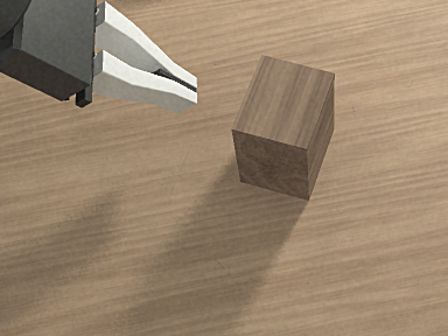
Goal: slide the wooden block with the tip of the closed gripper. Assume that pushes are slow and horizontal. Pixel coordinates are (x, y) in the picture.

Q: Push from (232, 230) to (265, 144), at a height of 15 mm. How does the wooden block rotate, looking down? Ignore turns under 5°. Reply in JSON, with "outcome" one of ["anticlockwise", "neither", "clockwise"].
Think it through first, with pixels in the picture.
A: In the picture, it goes mostly up.
The center of mass is at (285, 129). Projected to the push's height, it's at (287, 145).
The push's line passes left of the center of mass.
Pushing up, left of the center of mass, turns it clockwise.
Answer: {"outcome": "clockwise"}
